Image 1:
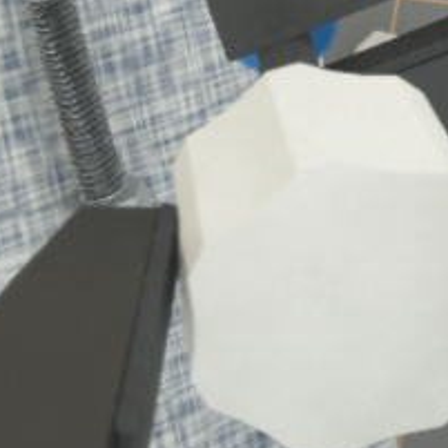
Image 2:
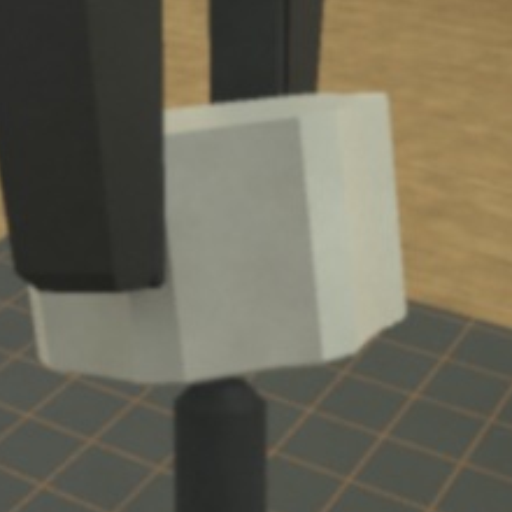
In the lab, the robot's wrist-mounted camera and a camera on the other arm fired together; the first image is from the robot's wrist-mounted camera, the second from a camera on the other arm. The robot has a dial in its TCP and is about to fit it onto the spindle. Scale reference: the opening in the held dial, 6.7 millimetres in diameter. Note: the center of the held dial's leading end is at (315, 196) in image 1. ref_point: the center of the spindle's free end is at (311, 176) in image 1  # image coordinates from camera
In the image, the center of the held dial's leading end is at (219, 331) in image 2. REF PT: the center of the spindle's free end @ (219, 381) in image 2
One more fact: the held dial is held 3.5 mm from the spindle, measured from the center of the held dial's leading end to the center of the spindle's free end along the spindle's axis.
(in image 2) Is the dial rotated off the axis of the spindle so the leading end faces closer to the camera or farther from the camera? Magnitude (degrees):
4° farther
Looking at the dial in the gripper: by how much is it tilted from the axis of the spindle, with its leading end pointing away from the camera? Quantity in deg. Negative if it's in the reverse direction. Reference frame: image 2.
4
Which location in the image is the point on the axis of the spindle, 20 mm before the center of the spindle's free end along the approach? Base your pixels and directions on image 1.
(340, 317)
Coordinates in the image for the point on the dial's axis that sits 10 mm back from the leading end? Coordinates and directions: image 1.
(341, 273)
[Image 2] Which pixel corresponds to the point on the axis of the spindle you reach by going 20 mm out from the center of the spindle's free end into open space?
(218, 82)
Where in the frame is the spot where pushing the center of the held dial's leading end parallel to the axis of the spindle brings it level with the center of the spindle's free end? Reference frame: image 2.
(219, 382)
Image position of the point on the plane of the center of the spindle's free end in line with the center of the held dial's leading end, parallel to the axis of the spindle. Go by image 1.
(311, 175)
